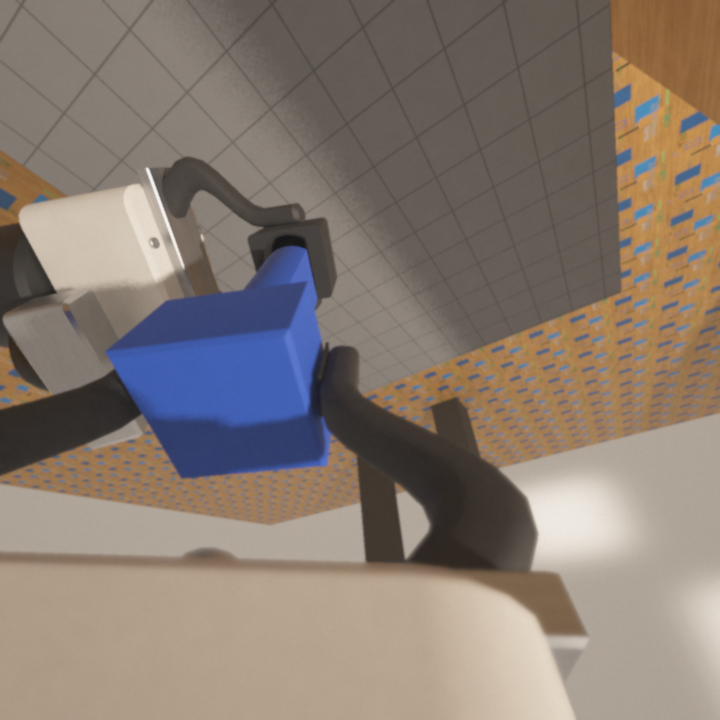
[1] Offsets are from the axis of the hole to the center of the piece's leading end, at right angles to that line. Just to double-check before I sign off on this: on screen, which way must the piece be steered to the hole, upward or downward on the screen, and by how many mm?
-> Upward, 1 mm
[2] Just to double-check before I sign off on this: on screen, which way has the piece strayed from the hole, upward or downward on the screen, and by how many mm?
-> Downward, 1 mm
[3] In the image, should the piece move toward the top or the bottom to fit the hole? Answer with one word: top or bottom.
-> top
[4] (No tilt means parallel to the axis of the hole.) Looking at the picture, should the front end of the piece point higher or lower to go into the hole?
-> lower
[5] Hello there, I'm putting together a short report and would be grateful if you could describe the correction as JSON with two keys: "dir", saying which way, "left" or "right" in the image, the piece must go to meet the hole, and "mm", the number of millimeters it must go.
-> {"dir": "left", "mm": 4}
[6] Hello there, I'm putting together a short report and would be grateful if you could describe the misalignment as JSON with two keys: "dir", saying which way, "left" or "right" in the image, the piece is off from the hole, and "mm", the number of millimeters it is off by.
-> {"dir": "right", "mm": 4}
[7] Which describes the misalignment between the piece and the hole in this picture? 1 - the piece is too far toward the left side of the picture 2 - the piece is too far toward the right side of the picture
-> 2
